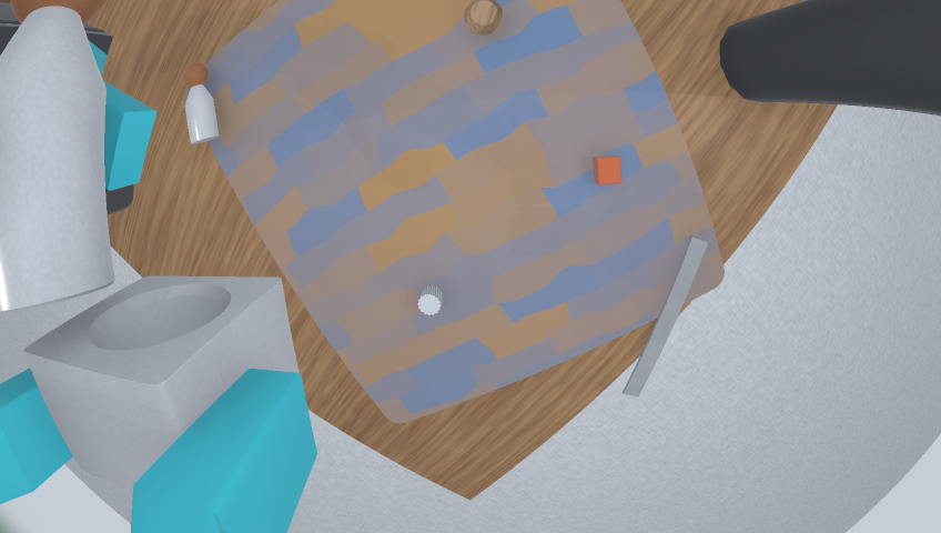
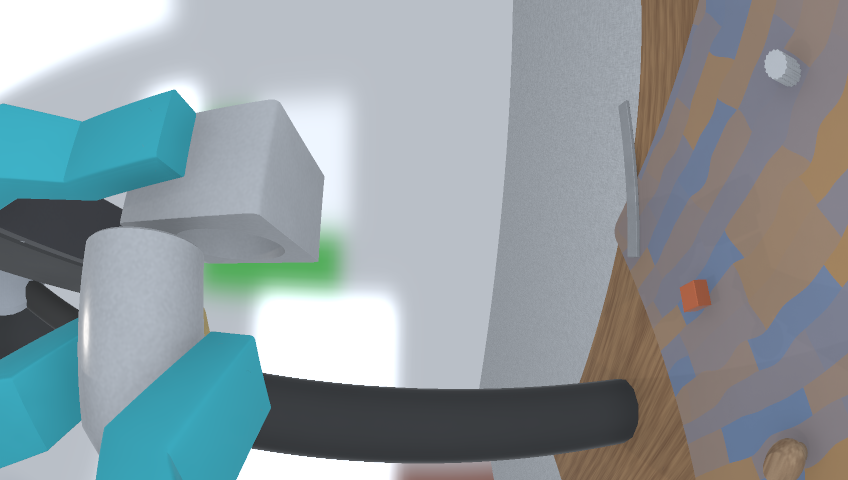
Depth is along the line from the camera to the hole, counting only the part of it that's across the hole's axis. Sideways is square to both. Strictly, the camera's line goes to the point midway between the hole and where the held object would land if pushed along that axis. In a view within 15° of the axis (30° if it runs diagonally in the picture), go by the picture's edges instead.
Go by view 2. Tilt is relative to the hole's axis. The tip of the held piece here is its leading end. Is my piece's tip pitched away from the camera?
Yes.
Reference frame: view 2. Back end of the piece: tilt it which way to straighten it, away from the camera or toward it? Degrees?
Away from the camera, 8°
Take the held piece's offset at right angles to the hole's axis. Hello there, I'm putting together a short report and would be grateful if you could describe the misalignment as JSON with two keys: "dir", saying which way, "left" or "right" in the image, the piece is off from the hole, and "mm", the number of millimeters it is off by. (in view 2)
{"dir": "left", "mm": 19}
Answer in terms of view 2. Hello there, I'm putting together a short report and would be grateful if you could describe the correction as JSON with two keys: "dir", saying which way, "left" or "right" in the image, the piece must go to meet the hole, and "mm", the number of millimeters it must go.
{"dir": "right", "mm": 19}
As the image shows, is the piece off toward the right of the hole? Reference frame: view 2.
No
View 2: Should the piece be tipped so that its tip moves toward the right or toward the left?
Its tip should move toward the right.
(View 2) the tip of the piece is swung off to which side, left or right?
left
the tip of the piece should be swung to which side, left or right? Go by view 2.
right
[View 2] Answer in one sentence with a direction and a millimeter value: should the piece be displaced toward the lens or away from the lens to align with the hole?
It should be displaced 8 mm away from the lens.
